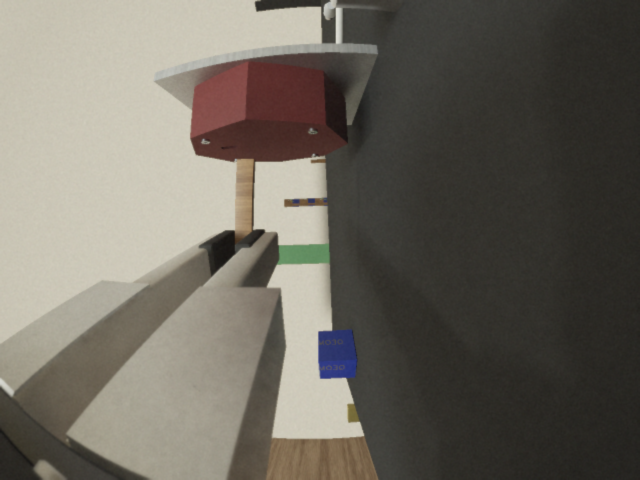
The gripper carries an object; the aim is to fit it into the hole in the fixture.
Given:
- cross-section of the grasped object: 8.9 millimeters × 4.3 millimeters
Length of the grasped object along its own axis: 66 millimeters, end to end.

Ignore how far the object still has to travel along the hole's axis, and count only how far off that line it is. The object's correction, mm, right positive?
-8.5 mm
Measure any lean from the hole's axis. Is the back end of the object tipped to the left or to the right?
left
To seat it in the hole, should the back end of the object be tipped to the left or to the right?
right
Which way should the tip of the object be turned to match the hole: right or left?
Left
